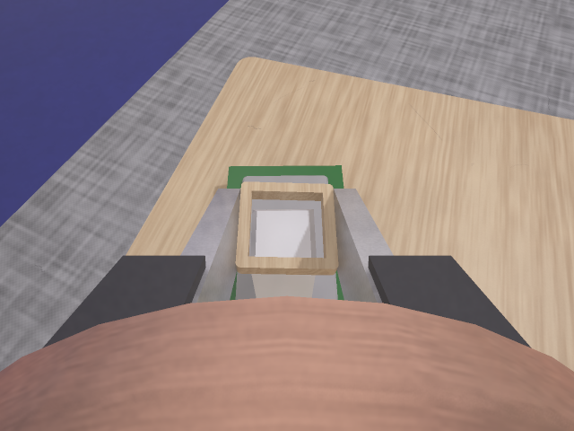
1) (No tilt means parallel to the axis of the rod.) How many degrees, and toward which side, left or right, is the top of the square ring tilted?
3 degrees, right

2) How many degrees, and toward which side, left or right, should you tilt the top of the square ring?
3 degrees, left

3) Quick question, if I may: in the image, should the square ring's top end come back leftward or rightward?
It should come back 3° leftward.

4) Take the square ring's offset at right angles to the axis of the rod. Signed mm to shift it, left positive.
1 mm

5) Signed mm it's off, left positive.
-1 mm

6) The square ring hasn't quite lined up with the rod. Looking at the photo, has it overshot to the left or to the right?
It has overshot to the right.
